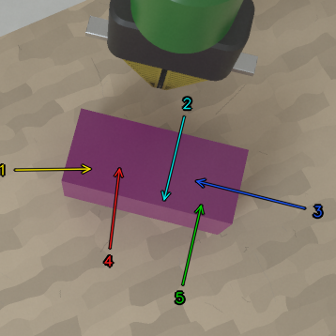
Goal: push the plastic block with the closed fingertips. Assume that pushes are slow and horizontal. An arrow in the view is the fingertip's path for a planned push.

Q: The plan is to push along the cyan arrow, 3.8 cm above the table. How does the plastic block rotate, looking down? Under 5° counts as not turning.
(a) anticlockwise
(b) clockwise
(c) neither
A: b

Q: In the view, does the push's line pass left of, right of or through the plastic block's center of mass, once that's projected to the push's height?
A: Right of it

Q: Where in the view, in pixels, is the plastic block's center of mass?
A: [152, 174]

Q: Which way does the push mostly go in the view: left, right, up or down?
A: down
